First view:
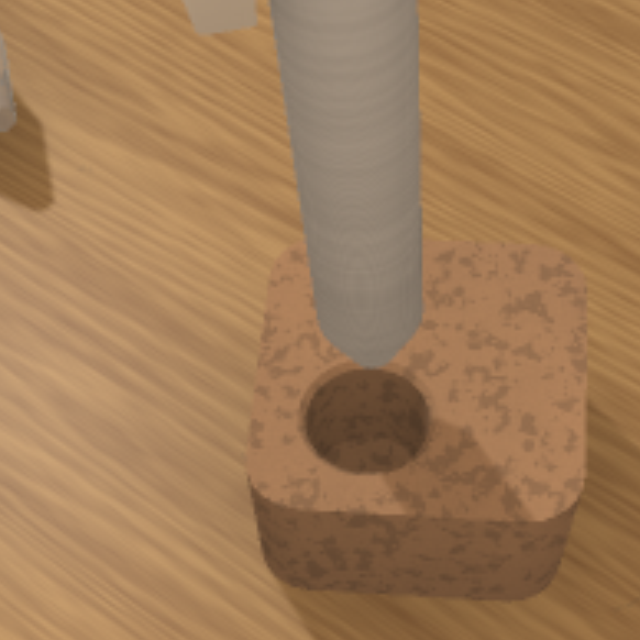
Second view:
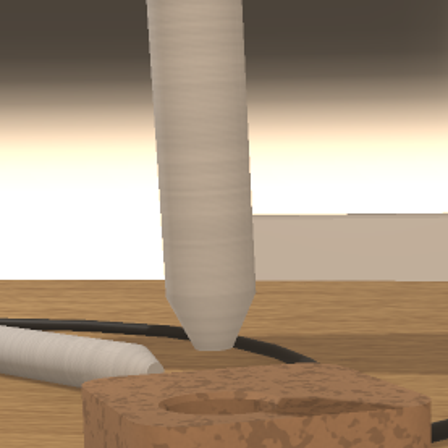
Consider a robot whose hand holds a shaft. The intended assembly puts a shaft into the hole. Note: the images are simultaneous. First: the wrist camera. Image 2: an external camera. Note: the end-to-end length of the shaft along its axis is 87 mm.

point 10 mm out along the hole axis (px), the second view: (221,345)
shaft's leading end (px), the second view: (213,347)
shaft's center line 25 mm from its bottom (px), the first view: (363,236)

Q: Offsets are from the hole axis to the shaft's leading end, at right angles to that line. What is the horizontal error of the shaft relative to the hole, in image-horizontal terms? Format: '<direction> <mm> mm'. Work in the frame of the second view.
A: left 1.3 mm

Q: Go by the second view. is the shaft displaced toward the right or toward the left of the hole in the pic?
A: toward the left
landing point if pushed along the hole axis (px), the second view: (215,397)

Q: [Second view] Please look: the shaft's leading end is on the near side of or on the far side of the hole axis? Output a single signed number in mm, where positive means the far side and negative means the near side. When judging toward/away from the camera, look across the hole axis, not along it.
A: 5.7

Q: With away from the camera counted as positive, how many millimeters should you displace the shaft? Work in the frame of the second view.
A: -5.7 mm
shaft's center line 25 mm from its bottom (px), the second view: (205,203)
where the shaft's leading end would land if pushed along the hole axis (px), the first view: (373,385)
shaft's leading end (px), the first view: (373,350)
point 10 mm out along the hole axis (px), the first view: (366,376)

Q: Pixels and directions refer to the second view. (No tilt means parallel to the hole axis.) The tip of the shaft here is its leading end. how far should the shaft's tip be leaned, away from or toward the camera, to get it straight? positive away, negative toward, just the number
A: -3°
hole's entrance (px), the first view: (367,415)
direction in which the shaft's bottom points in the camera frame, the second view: [0.05, 0.97, 0.25]
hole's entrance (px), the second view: (222,402)

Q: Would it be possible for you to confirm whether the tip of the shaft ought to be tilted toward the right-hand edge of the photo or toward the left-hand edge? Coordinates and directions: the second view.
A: It ought to be tilted toward the left-hand edge.

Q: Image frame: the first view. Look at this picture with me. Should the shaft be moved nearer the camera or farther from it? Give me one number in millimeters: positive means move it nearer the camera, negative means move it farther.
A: +5.8 mm
